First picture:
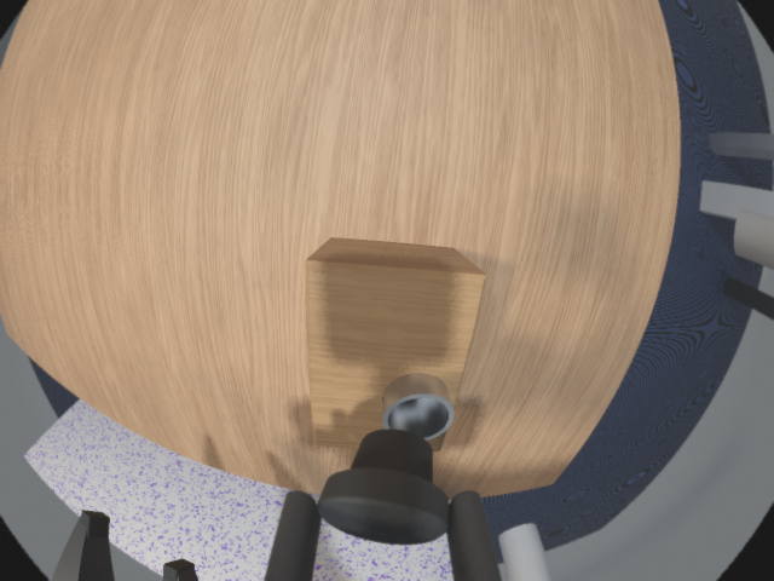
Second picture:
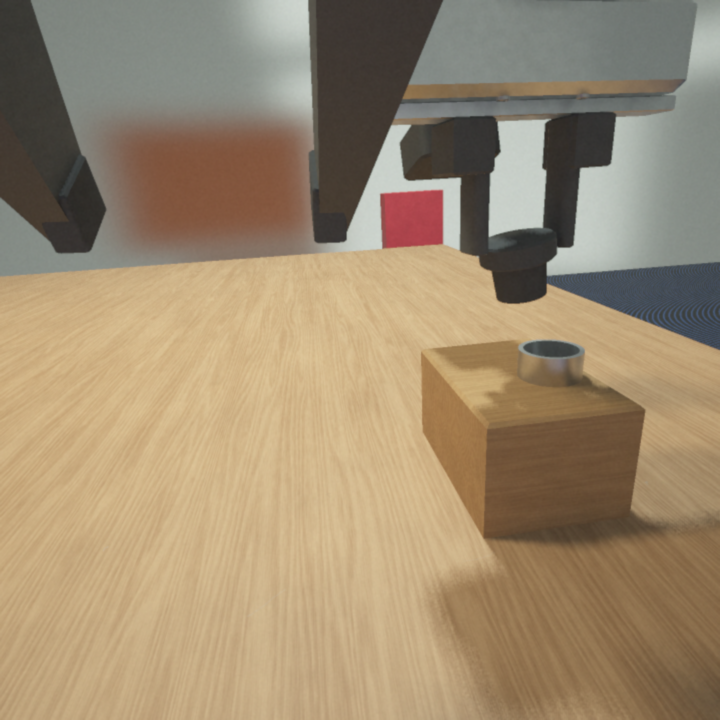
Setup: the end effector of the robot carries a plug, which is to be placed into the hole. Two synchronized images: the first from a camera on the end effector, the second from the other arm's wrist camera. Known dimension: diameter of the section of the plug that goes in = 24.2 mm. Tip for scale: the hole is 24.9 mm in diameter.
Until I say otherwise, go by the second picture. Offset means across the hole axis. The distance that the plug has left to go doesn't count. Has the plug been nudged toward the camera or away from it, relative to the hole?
Away from it
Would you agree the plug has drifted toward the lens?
No
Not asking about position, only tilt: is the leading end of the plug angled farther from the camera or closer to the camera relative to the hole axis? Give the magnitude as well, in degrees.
Farther, 8.2 deg
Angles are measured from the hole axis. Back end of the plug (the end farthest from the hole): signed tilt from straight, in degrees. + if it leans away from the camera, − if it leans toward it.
-8.2°
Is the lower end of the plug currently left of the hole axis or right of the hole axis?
Left
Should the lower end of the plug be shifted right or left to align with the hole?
Right
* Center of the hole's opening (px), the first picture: (418, 420)
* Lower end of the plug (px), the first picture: (396, 450)
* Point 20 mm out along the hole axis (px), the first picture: (424, 458)
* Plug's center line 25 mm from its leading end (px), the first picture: (380, 521)
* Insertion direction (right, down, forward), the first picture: [0.00, -0.30, 0.95]
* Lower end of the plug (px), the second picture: (521, 294)
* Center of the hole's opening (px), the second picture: (551, 348)
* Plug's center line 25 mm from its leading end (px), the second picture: (516, 242)
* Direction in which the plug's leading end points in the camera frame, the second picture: [0.23, 0.88, 0.41]
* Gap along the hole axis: 24.5 mm
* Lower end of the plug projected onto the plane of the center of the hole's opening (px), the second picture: (518, 344)
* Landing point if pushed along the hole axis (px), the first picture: (394, 400)
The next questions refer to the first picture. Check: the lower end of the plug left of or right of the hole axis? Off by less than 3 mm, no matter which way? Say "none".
Left
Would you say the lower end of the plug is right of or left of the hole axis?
Left
